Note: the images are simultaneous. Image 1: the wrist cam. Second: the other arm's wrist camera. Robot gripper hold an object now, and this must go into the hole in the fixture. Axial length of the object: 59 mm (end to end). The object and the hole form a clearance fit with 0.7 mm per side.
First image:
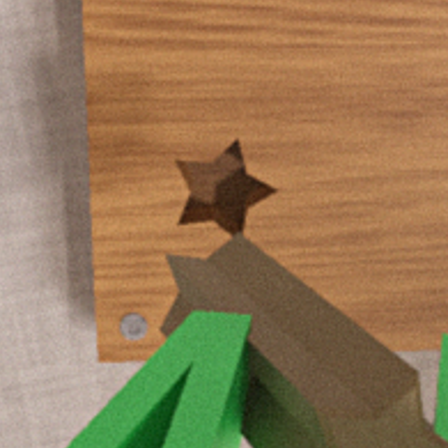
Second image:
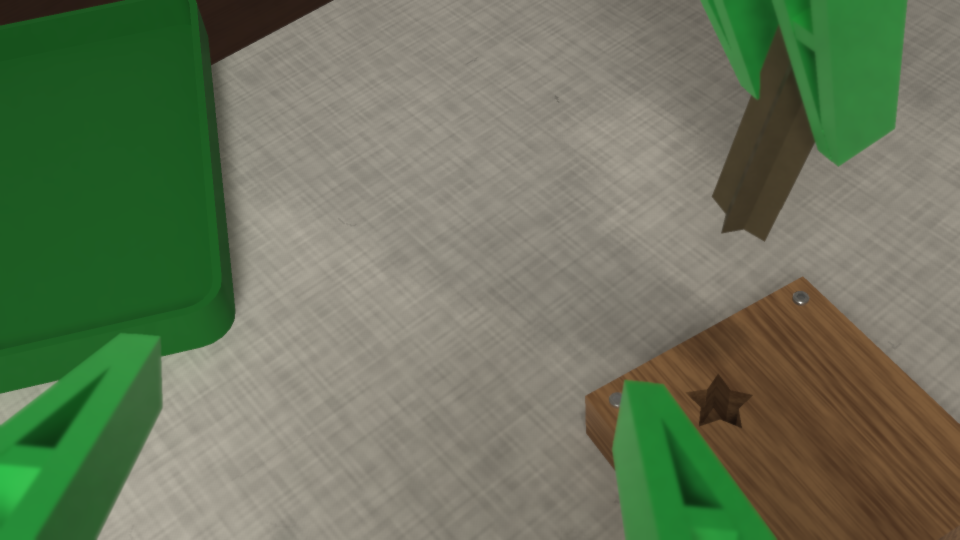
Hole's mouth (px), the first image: [221, 191]
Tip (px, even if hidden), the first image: [213, 291]
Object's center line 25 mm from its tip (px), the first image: [271, 348]
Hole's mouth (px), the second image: [719, 402]
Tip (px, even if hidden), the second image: [744, 214]
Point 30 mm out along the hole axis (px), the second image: [730, 325]
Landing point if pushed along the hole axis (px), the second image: [717, 404]
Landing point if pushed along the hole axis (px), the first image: [223, 196]
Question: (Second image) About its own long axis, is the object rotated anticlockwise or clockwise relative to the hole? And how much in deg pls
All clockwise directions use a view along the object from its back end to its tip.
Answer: 6° clockwise
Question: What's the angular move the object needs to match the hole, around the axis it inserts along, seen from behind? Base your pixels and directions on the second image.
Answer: 6 degrees counterclockwise
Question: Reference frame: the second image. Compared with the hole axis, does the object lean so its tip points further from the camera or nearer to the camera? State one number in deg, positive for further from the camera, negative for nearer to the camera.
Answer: 10
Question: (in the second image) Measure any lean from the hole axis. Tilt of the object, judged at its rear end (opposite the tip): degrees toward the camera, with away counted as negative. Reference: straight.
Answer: 10°
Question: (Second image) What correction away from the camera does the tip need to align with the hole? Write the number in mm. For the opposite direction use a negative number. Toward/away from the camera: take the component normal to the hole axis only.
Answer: 1
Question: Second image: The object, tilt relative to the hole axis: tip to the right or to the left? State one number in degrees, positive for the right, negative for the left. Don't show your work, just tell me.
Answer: -9
